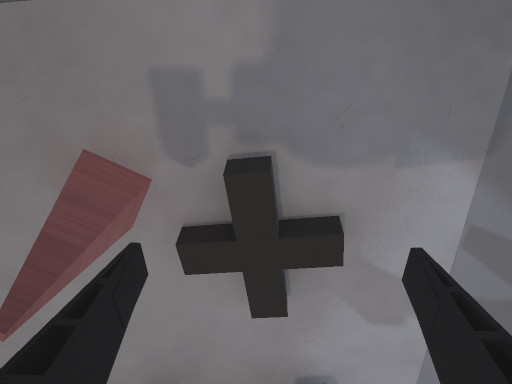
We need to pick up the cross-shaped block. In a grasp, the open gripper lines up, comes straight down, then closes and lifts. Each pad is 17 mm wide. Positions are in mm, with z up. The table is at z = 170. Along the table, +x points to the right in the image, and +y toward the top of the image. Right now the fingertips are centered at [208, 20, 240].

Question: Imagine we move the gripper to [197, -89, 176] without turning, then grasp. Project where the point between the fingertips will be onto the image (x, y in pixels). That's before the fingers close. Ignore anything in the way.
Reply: [255, 312]

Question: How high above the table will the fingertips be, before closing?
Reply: 6 mm

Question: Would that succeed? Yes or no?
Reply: No

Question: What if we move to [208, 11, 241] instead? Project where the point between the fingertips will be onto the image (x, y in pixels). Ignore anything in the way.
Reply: [272, 280]

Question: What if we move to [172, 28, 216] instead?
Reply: [192, 207]

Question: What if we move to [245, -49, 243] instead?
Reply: [346, 376]

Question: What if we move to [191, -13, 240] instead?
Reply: [233, 316]

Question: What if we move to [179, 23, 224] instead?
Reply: [206, 228]

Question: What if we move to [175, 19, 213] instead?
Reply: [201, 219]

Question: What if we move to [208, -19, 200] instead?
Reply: [271, 263]

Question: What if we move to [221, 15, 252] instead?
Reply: [308, 297]
